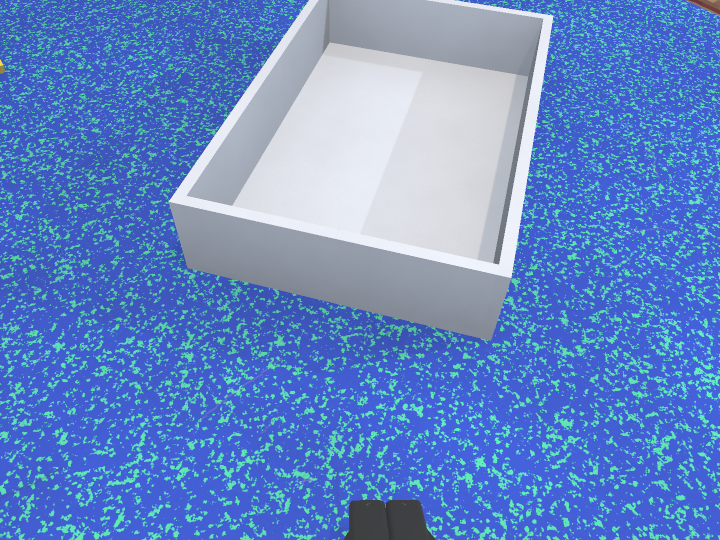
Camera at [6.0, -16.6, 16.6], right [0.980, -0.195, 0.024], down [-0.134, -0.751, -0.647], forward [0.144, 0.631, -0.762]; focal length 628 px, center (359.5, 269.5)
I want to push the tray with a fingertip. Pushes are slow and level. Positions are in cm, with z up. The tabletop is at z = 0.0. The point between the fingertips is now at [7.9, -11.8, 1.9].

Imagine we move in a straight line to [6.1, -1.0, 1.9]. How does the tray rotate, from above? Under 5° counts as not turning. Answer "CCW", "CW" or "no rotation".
CW

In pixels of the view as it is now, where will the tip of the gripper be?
[263, 203]

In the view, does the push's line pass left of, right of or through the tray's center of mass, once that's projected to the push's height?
Left of it
